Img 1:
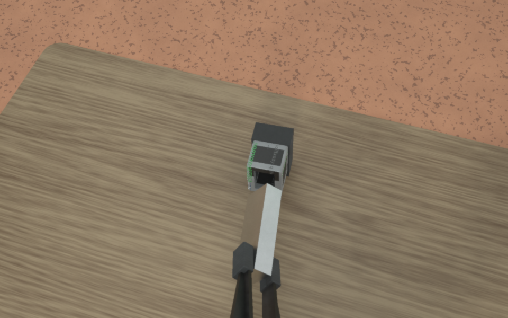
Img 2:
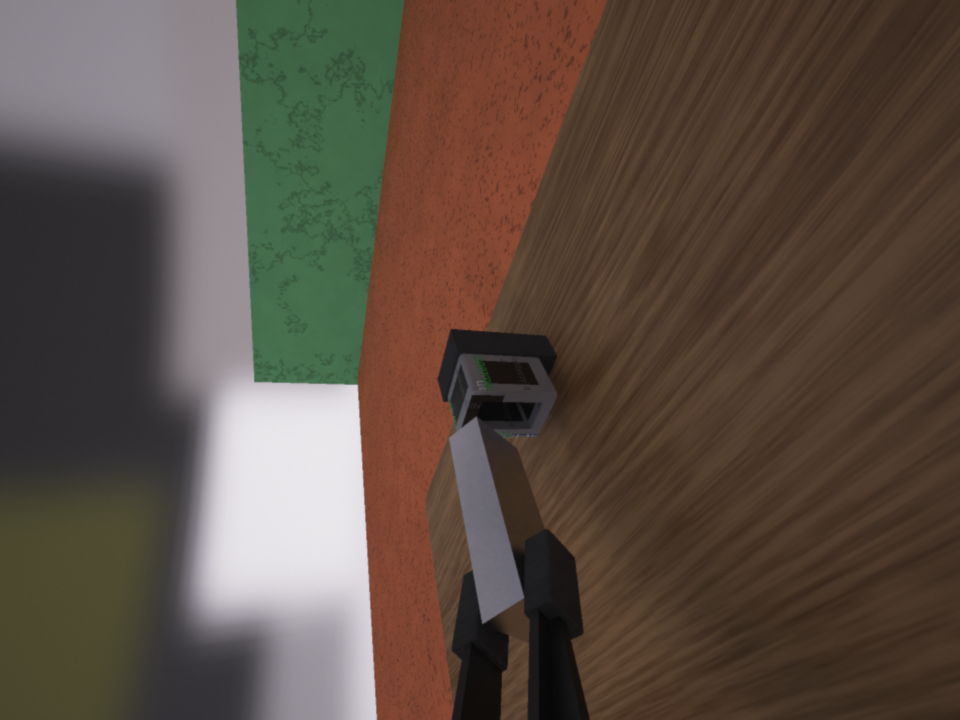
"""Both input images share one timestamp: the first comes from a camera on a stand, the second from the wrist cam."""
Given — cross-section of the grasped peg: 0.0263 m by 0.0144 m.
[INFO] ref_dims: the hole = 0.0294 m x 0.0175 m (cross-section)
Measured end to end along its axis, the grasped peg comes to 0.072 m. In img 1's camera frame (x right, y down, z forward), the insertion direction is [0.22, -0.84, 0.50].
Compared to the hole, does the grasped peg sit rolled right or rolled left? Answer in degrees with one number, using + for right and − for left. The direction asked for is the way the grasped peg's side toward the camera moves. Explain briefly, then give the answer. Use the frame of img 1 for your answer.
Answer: Across its tip, its midline runs from (257,189) to (271,197)
Matched to the hole, that would run from (255,192) to (273,194)
So it's rolled about 36° right
Answer: 36
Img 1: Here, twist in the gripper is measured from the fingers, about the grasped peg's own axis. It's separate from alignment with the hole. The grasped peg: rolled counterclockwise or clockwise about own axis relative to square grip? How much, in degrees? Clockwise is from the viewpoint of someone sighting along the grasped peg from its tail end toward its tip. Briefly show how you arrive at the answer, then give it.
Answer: Across its tip, its midline runs from (257,189) to (271,197)
Square in the fingers, that would run from (257,189) to (271,197)
So it's rolled about 0°
Answer: 0°
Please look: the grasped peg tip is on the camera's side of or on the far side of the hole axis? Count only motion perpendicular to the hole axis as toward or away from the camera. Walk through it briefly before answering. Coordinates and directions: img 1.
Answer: Img 1: tip at (264,193), hole at (264,181)
Img 2: tip at (484,443), hole at (507,416)
Let g be the gap along the axis, d the offset away from img 1's camera, and s the offset to the right in img 1
s ≈ 2.4 mm
In img 1 it looks 9.0 mm out along the axis: 0.88 g + 0.48 d = 9.0
In img 2 it looks -12.8 mm across the axis (right is positive): 0.78 d + 0.63 s = -12.8
Solving: g = 20.2 mm, d = -18.3 mm
Answer: Camera's side
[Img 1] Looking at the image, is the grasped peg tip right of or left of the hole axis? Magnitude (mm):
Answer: Right, 2.4 mm
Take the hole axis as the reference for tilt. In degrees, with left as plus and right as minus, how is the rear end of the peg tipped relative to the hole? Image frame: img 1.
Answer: -5°
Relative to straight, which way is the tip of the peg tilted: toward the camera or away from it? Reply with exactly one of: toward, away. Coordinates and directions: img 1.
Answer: away
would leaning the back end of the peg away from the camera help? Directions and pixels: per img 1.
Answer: yes
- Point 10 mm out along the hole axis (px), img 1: (261,192)
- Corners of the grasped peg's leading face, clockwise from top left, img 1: (247,196), (266,183), (281,190), (262,203)
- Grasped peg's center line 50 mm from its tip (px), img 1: (256,250)
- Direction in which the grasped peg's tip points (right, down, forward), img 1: [0.13, -0.80, 0.58]
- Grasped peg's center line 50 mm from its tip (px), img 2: (513,554)
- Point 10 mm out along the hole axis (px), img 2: (514,432)
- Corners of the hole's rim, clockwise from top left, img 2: (482,401), (543,402), (531,429), (472,429)
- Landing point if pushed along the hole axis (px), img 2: (472,407)
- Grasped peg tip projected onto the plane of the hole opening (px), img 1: (269,171)
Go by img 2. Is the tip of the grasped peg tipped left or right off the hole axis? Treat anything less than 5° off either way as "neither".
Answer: neither
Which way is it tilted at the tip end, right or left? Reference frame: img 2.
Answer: right
